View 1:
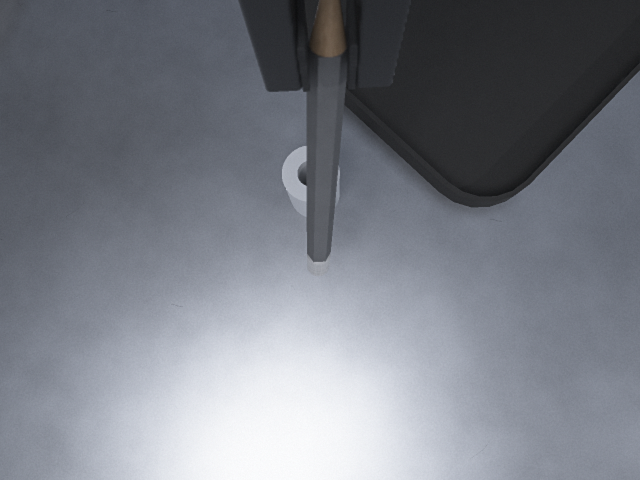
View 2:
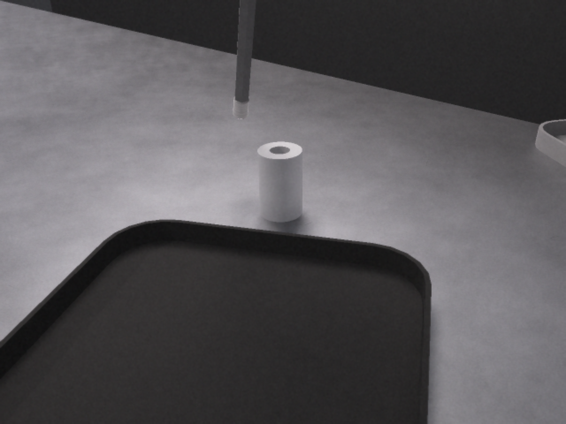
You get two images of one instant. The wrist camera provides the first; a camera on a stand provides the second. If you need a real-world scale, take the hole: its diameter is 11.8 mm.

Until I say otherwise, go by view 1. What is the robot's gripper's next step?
Swing the grasped pencil's top 3° left and 20° toward the bottom of the picture, pivoting on its lower end. Move the grasped pencil 4 mm left and 42 mm toward the top of the picture. Then push it straight in.
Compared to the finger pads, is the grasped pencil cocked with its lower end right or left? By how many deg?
left, 4°
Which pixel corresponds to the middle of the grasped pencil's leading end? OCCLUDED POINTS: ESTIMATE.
(318, 266)
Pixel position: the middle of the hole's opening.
(310, 173)
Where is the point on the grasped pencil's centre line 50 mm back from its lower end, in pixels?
(321, 200)
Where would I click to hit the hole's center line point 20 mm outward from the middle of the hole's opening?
(308, 159)
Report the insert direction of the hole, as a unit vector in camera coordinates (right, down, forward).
[0.03, 0.14, 0.99]
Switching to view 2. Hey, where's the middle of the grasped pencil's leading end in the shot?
(240, 115)
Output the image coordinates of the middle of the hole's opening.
(279, 150)
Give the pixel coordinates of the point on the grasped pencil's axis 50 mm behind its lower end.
(245, 42)
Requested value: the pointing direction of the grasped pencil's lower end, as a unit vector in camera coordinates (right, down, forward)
[-0.11, 0.66, 0.74]
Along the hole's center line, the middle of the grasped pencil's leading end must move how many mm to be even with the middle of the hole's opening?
9 mm
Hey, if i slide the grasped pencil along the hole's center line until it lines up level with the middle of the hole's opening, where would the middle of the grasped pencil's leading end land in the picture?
(241, 129)
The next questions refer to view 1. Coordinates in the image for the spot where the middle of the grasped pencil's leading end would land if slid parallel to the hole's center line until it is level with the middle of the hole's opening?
(319, 268)
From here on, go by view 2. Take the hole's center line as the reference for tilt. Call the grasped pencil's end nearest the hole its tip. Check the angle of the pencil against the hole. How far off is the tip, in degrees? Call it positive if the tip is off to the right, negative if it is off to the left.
-6°
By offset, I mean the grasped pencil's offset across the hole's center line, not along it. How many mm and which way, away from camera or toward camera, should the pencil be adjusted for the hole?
35 mm toward the camera.
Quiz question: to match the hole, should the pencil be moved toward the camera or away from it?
Toward it
